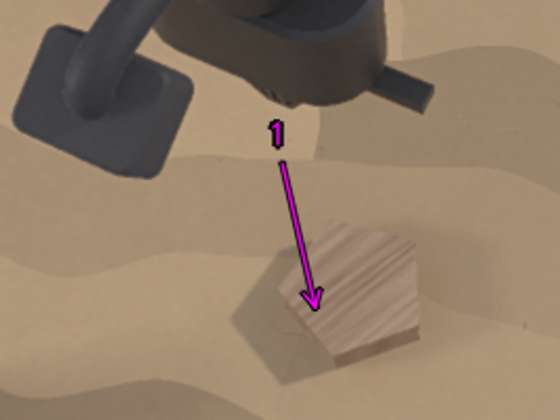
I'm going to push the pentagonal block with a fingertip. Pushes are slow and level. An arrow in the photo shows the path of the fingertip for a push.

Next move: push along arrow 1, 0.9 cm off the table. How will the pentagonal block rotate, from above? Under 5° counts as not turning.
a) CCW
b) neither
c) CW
a
